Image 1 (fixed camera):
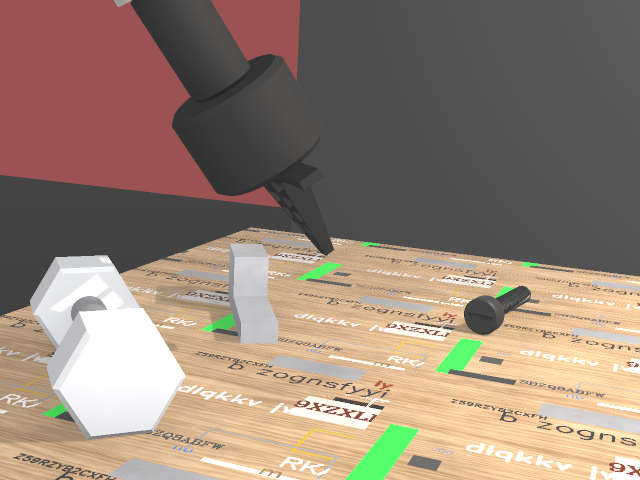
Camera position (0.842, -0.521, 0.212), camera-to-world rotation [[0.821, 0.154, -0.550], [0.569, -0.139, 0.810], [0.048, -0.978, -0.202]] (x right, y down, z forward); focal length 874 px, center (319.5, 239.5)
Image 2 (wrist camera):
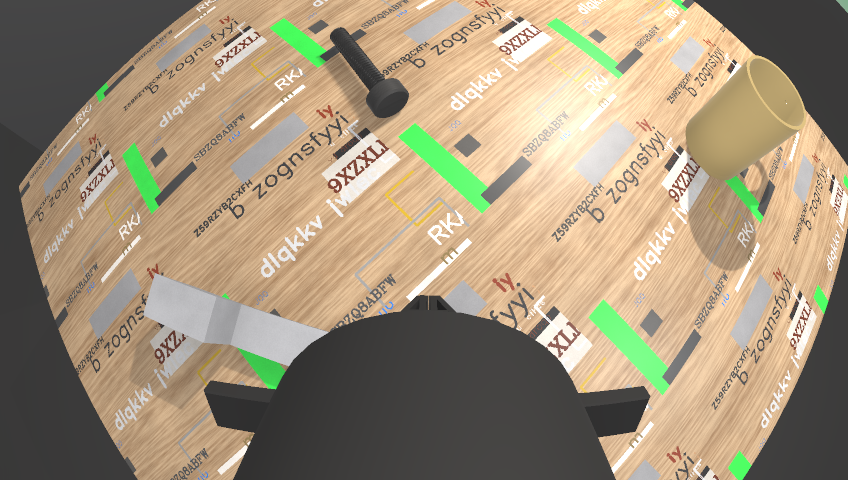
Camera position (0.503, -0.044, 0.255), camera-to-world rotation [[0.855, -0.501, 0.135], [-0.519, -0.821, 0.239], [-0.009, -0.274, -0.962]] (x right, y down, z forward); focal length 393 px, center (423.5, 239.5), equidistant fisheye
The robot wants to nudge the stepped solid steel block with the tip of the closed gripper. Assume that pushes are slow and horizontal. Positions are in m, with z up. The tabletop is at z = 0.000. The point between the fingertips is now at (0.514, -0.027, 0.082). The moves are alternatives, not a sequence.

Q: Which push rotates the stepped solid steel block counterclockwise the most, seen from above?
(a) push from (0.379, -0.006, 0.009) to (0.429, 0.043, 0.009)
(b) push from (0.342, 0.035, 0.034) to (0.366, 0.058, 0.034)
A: (a)
